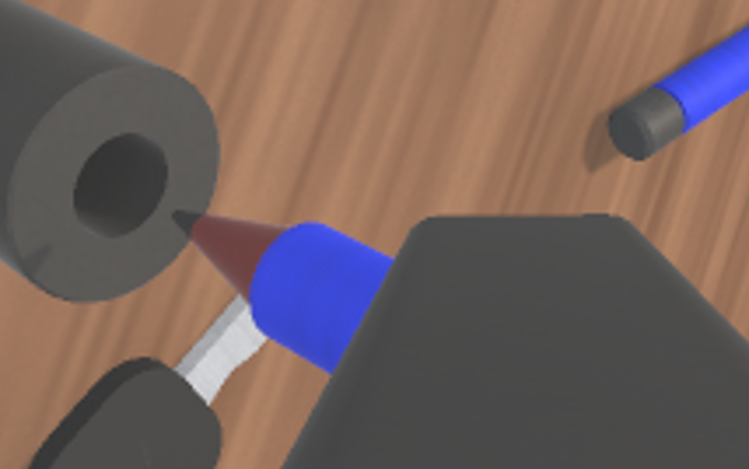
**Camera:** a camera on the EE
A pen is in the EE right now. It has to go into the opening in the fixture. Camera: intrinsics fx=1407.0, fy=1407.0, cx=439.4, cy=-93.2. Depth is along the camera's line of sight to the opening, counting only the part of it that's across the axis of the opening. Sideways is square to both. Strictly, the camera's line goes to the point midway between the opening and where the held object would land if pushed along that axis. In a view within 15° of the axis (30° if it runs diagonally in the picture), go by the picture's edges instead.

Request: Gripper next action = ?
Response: Move the pen 0.8 mm to the far side. Then guide it straight in.
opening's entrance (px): (121, 185)
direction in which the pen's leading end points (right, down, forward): [-0.71, -0.16, 0.69]
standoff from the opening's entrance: 9.6 mm
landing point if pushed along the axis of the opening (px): (117, 180)
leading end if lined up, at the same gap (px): (180, 220)
